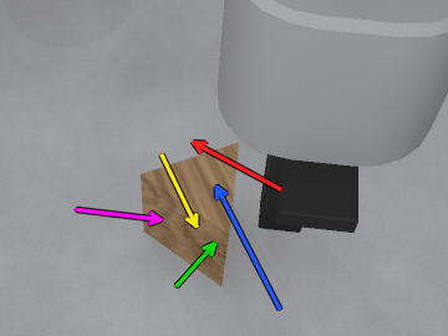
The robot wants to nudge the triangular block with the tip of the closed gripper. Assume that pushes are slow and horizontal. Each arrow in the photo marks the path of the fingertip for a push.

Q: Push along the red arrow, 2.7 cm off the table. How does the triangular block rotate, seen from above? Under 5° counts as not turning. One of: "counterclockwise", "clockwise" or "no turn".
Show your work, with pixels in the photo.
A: The push goes from [280, 189] to [194, 142].
In the photo, it goes mostly left.
The center of mass is at [200, 212]. Projected to the push's height, it's at [201, 202].
The push's line passes above the center of mass.
Pushing left, above the center of mass, turns it counterclockwise.
Answer: counterclockwise
